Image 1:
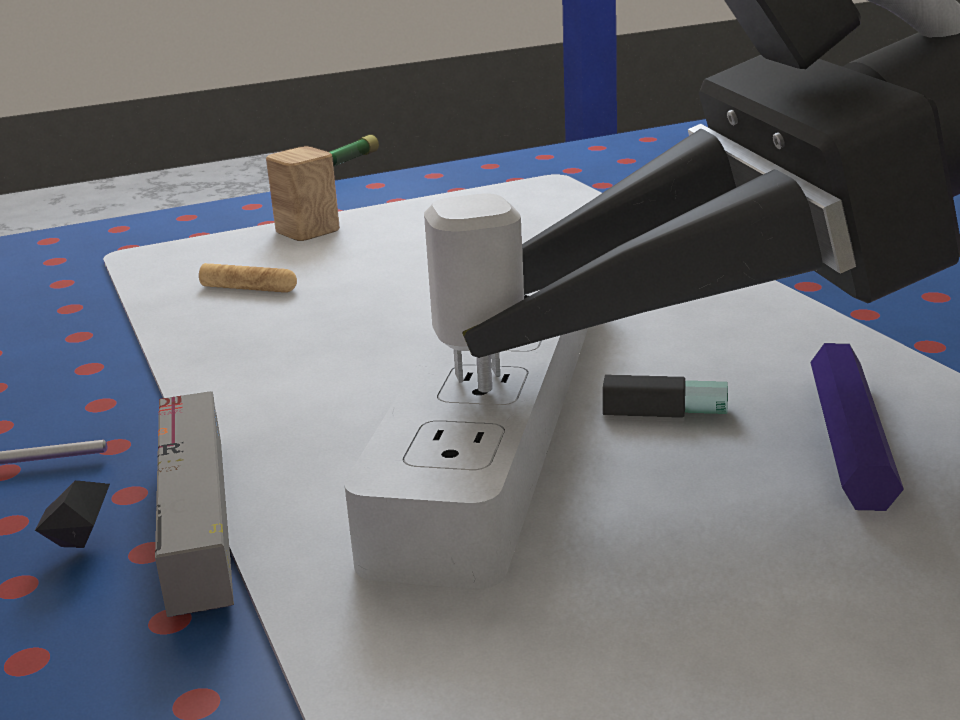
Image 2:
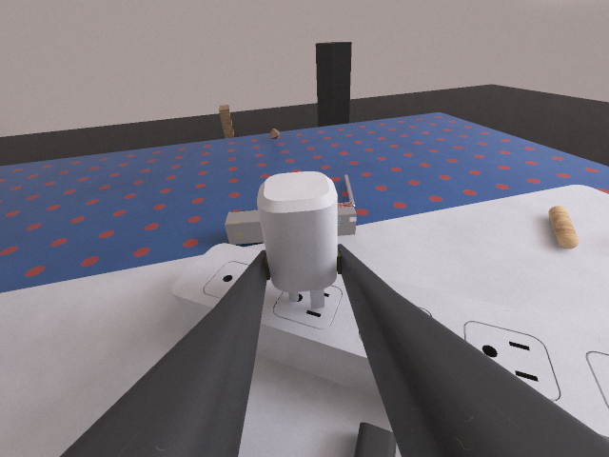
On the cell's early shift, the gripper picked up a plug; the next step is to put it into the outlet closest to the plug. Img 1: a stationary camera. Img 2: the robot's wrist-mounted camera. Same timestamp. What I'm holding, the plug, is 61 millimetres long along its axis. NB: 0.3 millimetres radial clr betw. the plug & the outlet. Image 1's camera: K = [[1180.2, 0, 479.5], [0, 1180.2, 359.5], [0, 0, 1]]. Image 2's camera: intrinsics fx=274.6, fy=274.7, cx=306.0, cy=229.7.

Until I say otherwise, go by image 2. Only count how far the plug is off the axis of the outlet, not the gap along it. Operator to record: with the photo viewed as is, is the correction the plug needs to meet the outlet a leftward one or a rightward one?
Rightward

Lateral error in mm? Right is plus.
-0.9 mm

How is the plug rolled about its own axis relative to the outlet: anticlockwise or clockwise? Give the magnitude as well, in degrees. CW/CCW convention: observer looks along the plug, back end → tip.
25 degrees anticlockwise

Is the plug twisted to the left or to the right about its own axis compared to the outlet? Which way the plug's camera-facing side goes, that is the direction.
right

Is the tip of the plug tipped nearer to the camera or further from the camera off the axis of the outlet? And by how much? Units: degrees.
0 degrees
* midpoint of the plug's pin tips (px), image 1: [481, 382]
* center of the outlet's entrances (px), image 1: [483, 384]
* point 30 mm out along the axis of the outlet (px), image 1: [478, 300]
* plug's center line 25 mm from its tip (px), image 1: [477, 313]
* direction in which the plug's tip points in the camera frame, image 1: [0.05, 0.91, 0.42]
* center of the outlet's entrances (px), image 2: [308, 300]
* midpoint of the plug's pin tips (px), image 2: [306, 297]
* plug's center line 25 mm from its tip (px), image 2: [302, 259]
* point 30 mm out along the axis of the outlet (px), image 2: [304, 253]
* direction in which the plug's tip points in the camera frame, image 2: [0.06, 0.82, 0.57]
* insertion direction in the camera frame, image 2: [0.05, 0.82, 0.57]
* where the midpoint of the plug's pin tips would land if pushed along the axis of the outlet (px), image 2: [306, 299]
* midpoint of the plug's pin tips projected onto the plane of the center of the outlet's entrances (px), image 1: [481, 385]

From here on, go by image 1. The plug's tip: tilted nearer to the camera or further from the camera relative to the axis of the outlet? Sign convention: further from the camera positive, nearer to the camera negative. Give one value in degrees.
0
